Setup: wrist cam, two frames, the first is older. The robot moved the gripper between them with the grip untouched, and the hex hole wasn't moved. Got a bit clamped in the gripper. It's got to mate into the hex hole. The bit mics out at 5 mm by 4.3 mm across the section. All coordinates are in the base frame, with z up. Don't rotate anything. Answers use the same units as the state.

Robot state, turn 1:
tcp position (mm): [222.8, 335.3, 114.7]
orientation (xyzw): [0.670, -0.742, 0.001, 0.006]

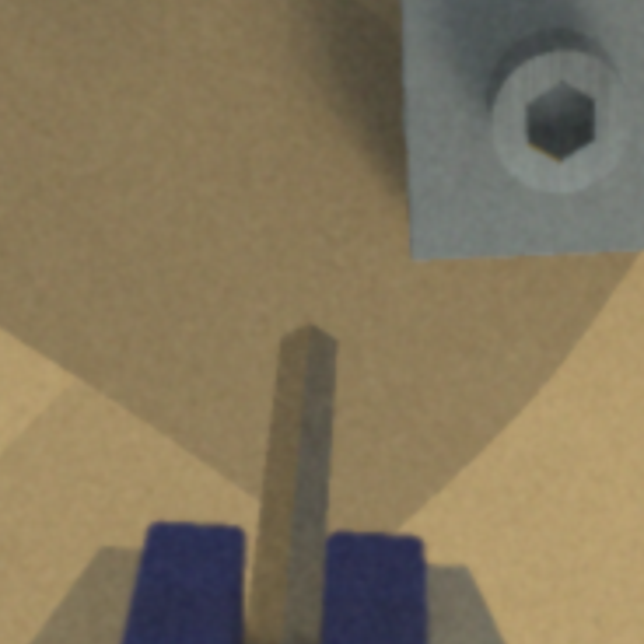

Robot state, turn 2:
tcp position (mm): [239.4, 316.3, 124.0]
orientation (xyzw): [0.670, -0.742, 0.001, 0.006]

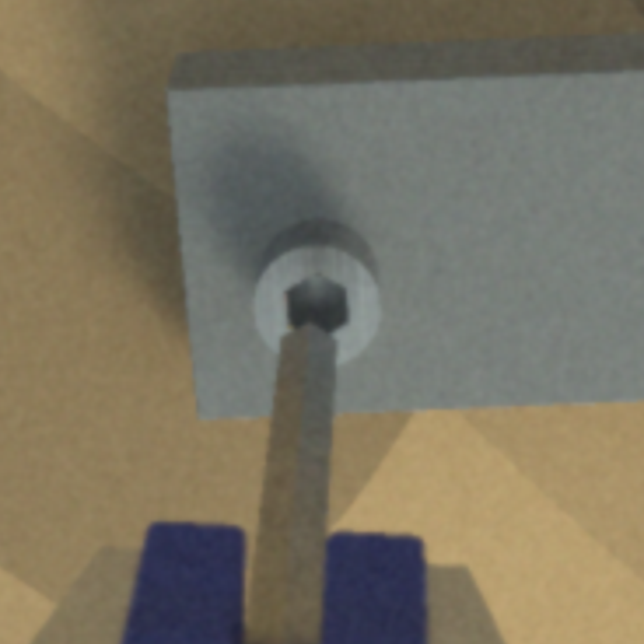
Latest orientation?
[0.670, -0.742, 0.001, 0.006]
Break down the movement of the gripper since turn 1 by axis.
[16.6, -19.0, 9.3]
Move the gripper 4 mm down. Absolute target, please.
[239.4, 316.3, 120.0]
